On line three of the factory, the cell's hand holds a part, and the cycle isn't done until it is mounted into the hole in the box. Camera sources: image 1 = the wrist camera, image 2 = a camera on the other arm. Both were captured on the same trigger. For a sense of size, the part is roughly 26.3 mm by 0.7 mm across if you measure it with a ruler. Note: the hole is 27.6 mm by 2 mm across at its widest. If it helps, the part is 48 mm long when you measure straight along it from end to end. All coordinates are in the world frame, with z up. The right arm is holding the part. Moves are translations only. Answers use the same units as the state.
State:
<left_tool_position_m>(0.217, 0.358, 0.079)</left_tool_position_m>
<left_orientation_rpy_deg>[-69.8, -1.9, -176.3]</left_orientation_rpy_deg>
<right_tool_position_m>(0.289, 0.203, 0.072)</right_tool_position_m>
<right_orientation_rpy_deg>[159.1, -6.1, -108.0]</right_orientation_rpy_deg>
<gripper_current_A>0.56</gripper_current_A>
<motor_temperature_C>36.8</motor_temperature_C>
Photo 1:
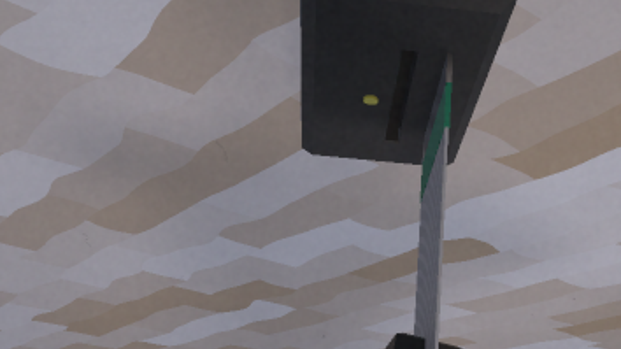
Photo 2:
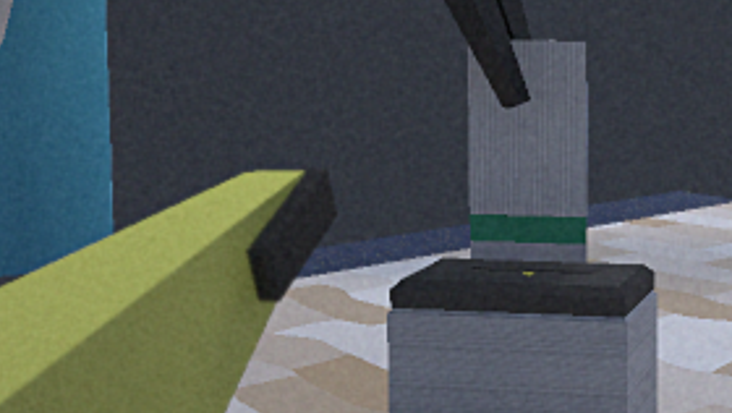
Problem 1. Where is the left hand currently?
(0.217, 0.358, 0.079)
